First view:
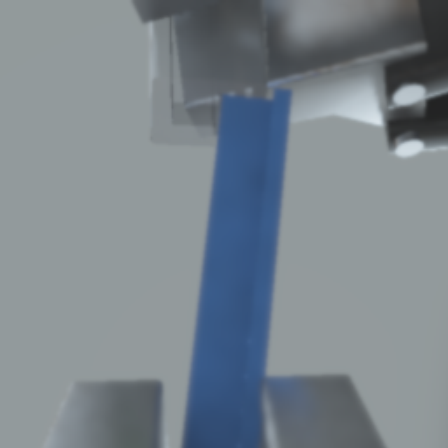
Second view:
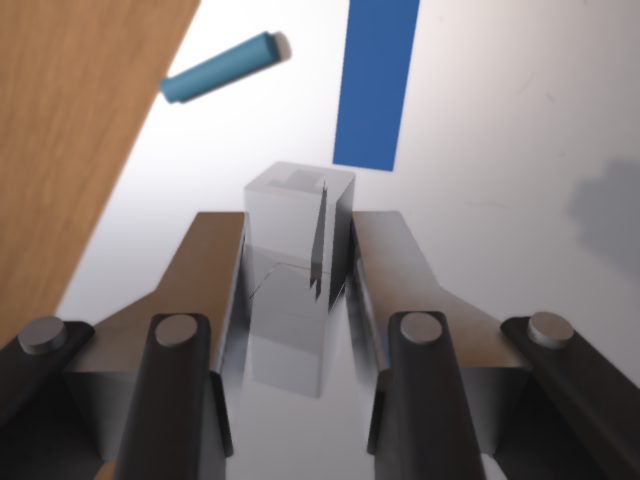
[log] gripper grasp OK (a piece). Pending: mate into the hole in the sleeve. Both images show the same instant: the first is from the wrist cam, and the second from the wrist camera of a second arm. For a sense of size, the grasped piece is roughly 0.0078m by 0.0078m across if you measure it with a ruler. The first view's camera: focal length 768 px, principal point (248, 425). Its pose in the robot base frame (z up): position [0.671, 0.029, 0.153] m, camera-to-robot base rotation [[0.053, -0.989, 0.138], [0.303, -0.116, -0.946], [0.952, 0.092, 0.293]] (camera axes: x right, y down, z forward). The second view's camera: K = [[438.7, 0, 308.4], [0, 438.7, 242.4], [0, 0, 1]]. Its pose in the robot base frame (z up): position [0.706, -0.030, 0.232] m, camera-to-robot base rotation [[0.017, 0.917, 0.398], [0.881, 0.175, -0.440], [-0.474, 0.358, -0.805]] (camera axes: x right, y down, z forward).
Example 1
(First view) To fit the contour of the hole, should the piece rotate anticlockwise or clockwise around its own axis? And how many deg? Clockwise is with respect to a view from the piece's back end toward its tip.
Clockwise, 6°

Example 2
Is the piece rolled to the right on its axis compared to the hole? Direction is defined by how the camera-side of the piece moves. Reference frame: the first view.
No

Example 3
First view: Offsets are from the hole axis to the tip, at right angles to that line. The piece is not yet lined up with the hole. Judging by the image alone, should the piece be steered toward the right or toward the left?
Toward the left

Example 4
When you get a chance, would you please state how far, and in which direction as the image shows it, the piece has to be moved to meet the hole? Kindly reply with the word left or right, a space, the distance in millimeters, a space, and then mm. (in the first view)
left 6 mm

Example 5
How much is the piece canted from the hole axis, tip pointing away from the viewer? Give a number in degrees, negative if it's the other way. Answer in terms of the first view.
+1

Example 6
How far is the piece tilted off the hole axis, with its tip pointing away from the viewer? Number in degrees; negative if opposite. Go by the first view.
+1

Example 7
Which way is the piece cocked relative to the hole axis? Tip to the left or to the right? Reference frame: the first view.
Right

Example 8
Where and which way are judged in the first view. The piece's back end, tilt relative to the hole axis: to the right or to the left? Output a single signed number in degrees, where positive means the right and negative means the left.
-8

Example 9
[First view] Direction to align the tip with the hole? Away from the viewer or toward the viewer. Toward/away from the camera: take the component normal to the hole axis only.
Away

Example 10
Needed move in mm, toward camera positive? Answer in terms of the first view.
-10 mm

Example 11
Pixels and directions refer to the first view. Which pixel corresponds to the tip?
(255, 108)

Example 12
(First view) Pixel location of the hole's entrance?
(206, 115)

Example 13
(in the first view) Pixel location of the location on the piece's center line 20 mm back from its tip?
(239, 265)

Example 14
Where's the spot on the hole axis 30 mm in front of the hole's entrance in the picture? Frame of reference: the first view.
(213, 333)

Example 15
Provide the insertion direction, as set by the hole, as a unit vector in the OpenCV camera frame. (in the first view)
[-0.04, -0.98, 0.21]

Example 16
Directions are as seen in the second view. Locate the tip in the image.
(365, 162)

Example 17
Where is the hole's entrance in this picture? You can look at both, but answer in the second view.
(302, 180)

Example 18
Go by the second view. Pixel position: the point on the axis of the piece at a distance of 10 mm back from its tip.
(375, 84)

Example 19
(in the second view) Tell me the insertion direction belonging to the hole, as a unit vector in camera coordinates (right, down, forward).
[-0.04, 0.87, 0.49]

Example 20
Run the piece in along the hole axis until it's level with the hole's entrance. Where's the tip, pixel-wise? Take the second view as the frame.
(360, 202)

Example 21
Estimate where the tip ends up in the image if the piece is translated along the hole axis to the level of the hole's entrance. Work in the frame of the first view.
(253, 63)

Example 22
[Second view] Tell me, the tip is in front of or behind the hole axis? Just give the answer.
In front
